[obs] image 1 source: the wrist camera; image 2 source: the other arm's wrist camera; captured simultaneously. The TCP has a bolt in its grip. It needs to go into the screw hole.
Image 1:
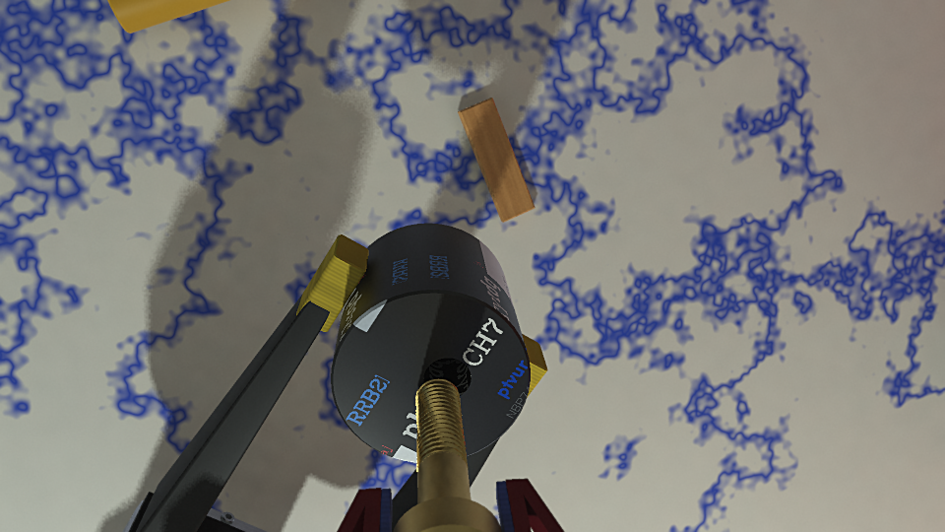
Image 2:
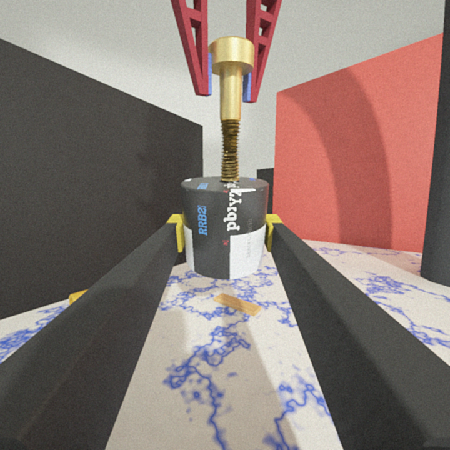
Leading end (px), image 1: [437, 396]
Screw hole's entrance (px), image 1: [447, 378]
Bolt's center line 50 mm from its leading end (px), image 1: [445, 524]
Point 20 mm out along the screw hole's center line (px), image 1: [451, 421]
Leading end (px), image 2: [229, 179]
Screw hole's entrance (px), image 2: [229, 181]
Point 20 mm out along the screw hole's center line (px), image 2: [229, 147]
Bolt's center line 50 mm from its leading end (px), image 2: [230, 81]
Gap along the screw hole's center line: 2 mm
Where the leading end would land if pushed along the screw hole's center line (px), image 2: [229, 182]
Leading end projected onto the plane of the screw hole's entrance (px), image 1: [437, 393]
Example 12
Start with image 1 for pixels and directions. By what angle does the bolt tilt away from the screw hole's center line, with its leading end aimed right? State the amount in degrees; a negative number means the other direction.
0
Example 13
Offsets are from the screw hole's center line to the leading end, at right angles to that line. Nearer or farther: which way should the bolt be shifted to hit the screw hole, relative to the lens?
Nearer
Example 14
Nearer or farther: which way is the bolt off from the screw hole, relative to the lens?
Farther
